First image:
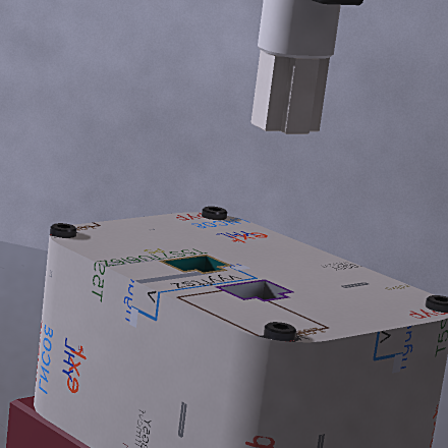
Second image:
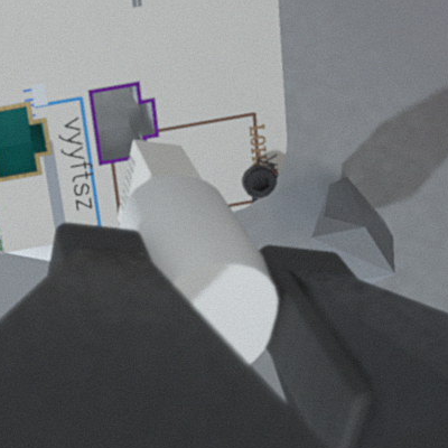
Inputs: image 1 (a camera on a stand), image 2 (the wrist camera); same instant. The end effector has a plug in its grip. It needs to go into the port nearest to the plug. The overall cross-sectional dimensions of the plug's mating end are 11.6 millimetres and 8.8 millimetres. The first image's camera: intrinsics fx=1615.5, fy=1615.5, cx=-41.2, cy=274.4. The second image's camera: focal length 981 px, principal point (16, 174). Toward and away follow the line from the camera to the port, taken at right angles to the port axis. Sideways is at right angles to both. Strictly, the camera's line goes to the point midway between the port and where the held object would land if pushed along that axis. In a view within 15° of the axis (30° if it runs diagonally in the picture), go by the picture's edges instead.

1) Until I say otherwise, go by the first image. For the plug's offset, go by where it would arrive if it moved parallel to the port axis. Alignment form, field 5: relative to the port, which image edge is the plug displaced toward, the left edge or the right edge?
Right edge
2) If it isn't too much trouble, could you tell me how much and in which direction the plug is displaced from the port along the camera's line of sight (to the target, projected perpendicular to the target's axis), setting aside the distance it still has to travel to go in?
3 mm away from the camera
